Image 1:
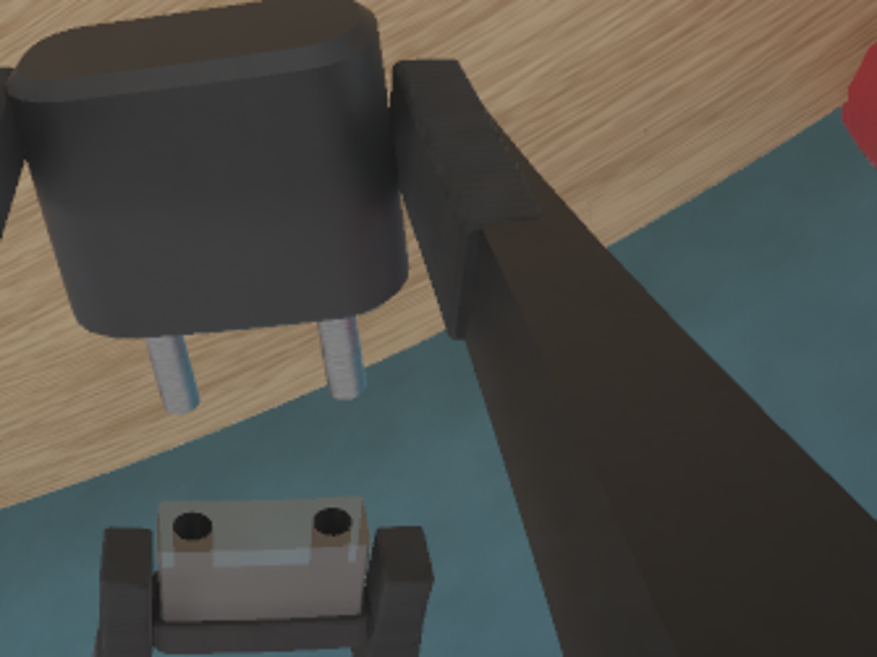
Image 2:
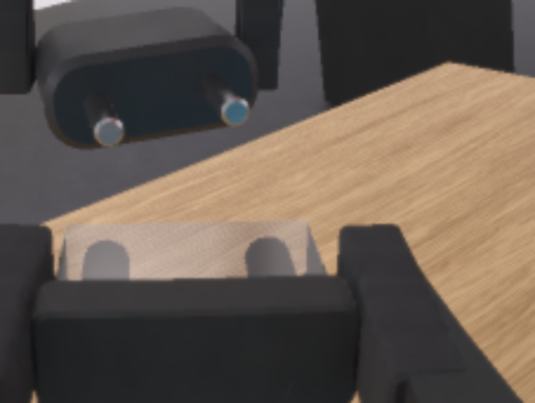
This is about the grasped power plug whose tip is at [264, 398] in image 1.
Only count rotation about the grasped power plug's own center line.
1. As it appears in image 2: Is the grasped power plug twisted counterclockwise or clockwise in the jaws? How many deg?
counterclockwise, 6 degrees
